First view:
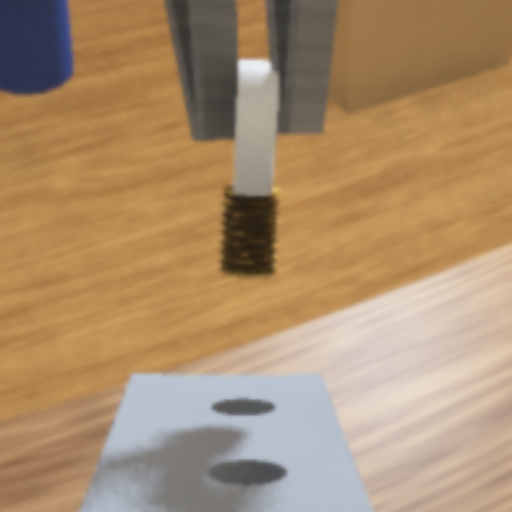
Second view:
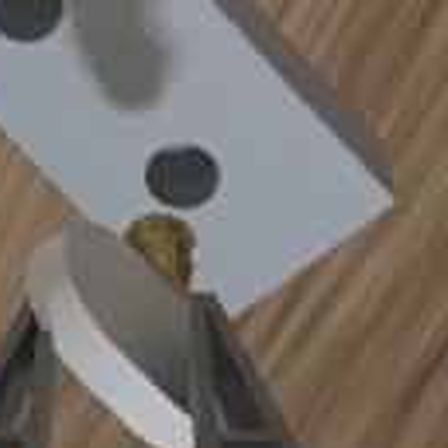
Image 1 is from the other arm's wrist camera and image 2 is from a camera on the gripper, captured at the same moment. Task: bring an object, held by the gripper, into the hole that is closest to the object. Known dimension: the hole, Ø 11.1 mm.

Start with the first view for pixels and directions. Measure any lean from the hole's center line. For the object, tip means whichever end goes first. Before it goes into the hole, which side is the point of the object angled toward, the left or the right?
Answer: It's angled toward the left.
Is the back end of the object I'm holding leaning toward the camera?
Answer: Yes.
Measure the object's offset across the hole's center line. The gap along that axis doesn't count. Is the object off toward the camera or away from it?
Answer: toward
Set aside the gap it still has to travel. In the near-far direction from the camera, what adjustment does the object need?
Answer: Move it farther from the camera.
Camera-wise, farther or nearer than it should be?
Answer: Nearer
